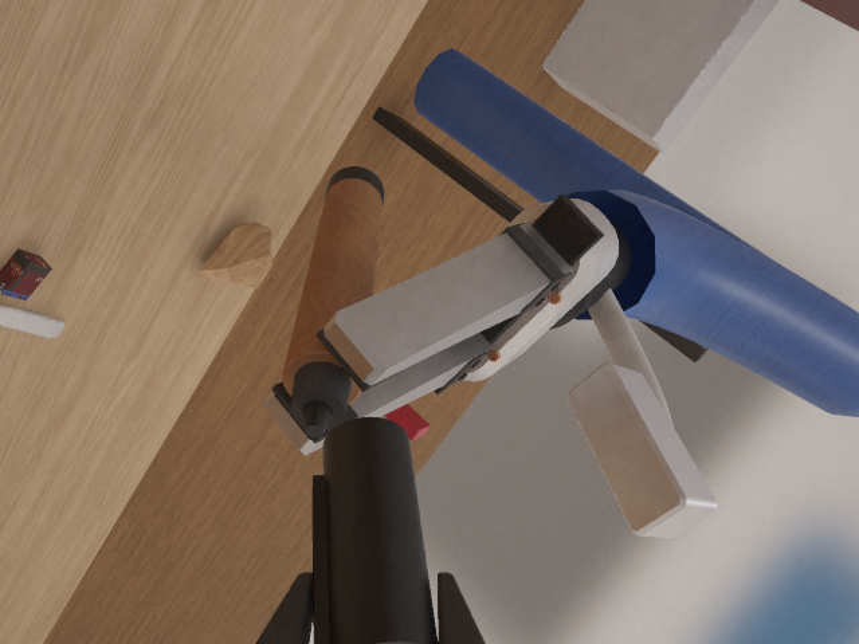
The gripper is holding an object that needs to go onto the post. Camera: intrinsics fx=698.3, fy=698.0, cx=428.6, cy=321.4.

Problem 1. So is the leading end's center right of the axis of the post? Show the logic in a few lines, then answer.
Leading end at (366, 444), post at (314, 431)
Gap along the axis ≈ 5.1 mm
Pushed straight on, it lands at (368, 427)
Its miss has a component of 52.8 px right
Scale that way ≈ 4.49 px/mm
Offset = 52.8 / 4.49 = 11.8 mm
=> Yes
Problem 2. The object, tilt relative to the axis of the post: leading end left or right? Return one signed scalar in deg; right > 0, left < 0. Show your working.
Leading end at (366, 444)
30 mm back along its center line: (376, 571)
If it were straight, that would be at (354, 568)
The difference has a component of 22.6 px right
At about 5.41 px/mm, that's 22.6 / 5.41 = 4.2 mm
Its tail end leans asin(4.2 / 30) = 8° that way, so its leading end points left
=> -8
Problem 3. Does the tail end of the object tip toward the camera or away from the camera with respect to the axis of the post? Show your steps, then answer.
If it were straight, the object would be seen about 48° from end-on
It's seen about 51° from end-on
Its tail end leans 51 - 48 = 3° away from the camera, so its leading end points toward the camera
=> Away
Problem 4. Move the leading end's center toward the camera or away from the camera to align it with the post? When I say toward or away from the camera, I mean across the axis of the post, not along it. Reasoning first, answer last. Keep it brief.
Leading end at (366, 444), post at (314, 431)
Gap along the axis ≈ 5.1 mm
Pushed straight on, it lands at (368, 427)
Its miss has a component of 10.1 px toward the camera
Scale that way ≈ 3.07 px/mm
Offset = 10.1 / 3.07 = 3.3 mm
=> Away
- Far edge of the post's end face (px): (313, 437)
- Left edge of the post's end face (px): (304, 430)
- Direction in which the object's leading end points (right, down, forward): [-0.13, -0.66, 0.74]
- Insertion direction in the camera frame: [0.00, -0.62, 0.79]
